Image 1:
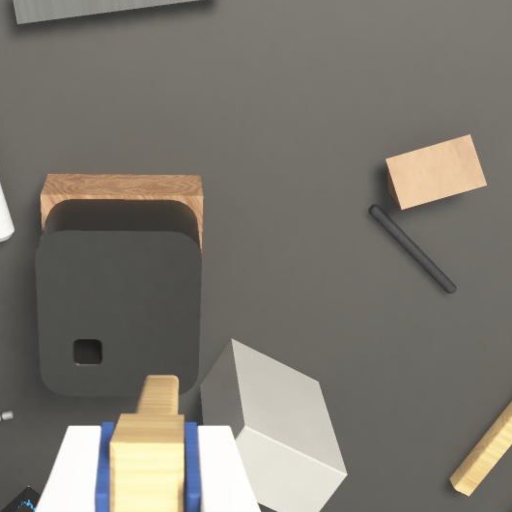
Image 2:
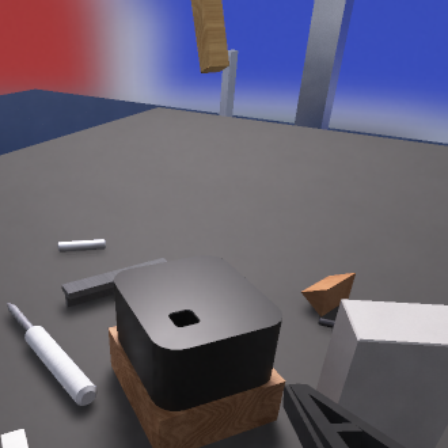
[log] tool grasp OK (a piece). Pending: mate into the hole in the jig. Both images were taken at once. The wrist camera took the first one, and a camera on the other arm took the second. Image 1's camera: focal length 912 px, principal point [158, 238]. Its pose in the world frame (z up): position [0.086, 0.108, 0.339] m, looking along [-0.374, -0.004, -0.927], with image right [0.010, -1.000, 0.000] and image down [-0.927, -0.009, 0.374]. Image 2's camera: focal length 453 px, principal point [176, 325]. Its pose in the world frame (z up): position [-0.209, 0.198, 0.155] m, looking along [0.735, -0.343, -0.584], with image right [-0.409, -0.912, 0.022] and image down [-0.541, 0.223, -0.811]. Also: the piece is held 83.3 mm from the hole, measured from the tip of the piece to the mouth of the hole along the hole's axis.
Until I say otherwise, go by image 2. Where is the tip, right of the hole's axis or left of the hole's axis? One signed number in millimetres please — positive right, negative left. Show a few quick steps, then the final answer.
Tip at [214, 69], hole at [184, 318]
Gap along the axis ≈ 83.3 mm
Pushed straight in, it lands at [202, 267]
Its miss has a component of 15.7 px right
Scale that way ≈ 2.27 px/mm
Offset = 15.7 / 2.27 = 6.9 mm
Final answer: +6.9
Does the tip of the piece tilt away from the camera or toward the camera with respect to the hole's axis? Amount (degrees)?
19° toward
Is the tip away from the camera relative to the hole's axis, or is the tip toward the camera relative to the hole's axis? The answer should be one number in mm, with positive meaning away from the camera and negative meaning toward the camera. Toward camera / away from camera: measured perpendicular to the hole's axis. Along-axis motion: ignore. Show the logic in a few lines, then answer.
Image 2: tip at [214, 69], hole at [184, 318]
Image 1: tip at [161, 391], hole at [87, 352]
Let g be the gap along the axis, d the offset away from image 2's camera, and s the offset to the right in image 2
s ≈ 6.9 mm
In image 2 it looks 92.8 mm out along the axis: 0.82 g + 0.57 d - 0.01 s = 92.8
In image 1 it looks 7.4 mm out along the axis: 0.49 g - 0.82 d + 0.28 s = 7.4
Solving: g = 83.3 mm, d = 43.1 mm
Final answer: +43.1
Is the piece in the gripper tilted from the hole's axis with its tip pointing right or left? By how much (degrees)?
12° right
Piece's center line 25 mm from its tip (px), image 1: [158, 410]
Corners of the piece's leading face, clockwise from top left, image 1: [144, 374], [178, 375], [178, 408], [144, 408]
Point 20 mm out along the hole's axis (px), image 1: [83, 381]
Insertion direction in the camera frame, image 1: [0.00, -0.37, 0.93]
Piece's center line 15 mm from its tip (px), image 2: [209, 23]
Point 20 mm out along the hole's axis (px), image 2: [185, 274]
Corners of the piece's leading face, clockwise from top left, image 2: [199, 73], [210, 66], [231, 65], [219, 72]
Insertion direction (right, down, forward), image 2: [-0.02, 0.81, 0.58]
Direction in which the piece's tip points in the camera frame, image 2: [0.16, 0.95, 0.28]
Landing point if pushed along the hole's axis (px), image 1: [160, 264]
